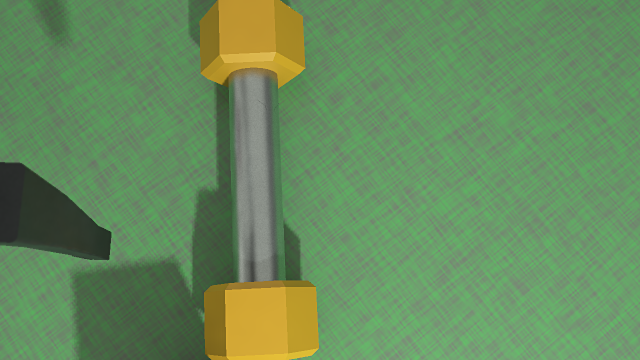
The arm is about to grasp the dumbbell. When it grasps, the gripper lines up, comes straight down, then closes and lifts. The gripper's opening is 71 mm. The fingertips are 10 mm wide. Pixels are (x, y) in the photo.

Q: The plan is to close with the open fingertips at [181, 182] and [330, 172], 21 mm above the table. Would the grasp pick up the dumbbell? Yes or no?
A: Yes
